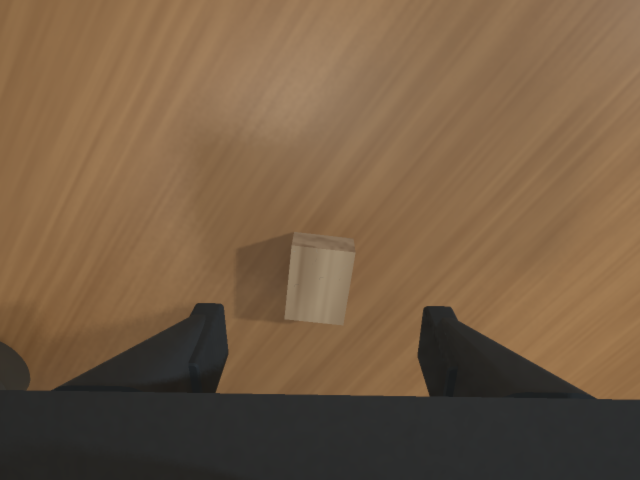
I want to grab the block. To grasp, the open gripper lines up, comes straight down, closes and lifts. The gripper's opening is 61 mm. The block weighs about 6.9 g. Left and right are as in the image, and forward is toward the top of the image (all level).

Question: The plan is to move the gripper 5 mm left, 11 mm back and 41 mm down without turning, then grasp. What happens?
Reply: It's held firmly, and lifts cleanly.
